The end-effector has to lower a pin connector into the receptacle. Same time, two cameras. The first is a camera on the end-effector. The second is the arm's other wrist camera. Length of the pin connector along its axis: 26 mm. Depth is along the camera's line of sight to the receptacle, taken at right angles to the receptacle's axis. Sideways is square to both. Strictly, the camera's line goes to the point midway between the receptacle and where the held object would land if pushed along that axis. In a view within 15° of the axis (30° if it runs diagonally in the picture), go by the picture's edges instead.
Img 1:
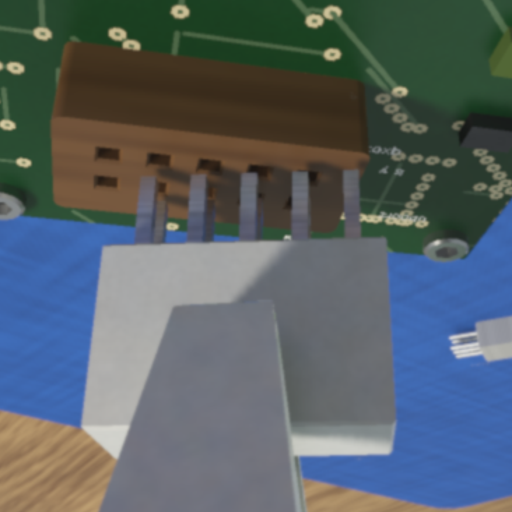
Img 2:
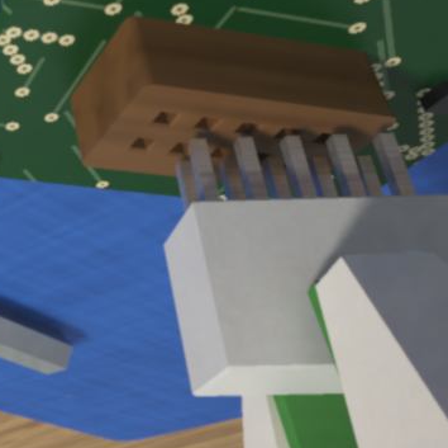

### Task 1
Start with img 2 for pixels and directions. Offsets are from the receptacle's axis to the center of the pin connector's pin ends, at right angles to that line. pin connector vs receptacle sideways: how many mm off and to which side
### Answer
4.3 mm, right
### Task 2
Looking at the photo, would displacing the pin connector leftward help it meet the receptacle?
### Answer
Yes
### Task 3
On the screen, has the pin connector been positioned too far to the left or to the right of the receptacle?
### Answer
It has been positioned too far to the right.
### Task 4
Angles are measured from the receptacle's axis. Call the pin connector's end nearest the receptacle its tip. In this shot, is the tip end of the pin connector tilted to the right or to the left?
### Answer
It's tilted to the right.
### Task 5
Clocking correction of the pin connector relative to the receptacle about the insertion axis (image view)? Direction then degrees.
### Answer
CW 16 deg
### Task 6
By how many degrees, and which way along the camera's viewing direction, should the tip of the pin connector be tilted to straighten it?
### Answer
3° away from the camera
